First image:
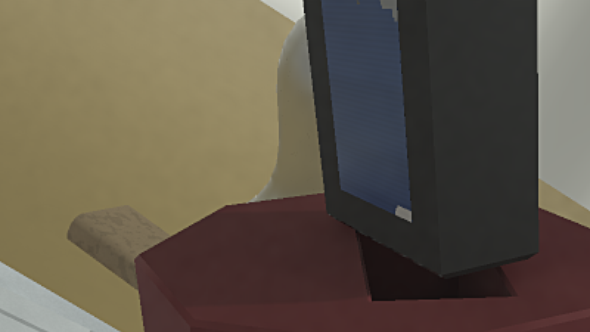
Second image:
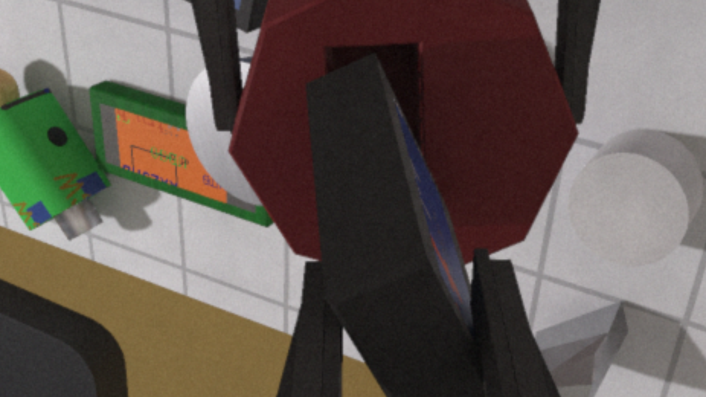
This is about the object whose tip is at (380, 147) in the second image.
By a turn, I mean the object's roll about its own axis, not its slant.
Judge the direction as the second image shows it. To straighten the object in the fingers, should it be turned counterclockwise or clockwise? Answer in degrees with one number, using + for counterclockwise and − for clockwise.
-24
